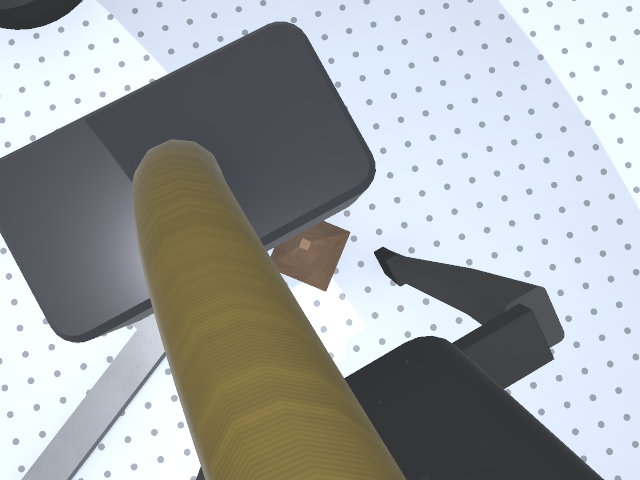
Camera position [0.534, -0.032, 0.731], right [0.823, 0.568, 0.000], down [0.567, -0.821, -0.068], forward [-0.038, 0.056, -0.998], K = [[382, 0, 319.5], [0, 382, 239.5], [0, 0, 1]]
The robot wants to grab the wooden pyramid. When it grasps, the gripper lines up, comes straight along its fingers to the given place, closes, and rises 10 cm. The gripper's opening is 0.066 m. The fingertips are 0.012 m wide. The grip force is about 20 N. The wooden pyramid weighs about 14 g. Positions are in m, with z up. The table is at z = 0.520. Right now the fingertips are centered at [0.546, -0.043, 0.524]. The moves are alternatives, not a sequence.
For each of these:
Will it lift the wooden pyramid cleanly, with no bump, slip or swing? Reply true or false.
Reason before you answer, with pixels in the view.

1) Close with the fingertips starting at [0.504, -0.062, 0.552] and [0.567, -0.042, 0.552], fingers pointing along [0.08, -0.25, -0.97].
Open fingertips: [228, 283] and [365, 324]
Their height above the table: 0.032 m
Way in: clear.
Between the pads: nothing. They close 0.011 m to the side of it.
Answer: false

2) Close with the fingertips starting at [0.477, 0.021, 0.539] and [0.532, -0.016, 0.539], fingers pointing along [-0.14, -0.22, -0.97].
Open fingertips: [286, 117] and [334, 236]
Their height above the table: 0.019 m
Way in: a finger hits the wooden pyramid at [327, 238].
Answer: false

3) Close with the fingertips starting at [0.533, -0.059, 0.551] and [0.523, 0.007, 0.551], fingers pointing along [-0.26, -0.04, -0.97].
Open fingertips: [285, 311] and [346, 185]
Their height above the table: 0.031 m
Way in: clear.
The fingers overlap it by 0.016 m from their tips.
Width at the pads: 0.015 m
Once gripped, the pads press on it about 20° from head-on.
Weight: about 14 g
Center of mass: [307, 248]
The pads can hold that.
Answer: true
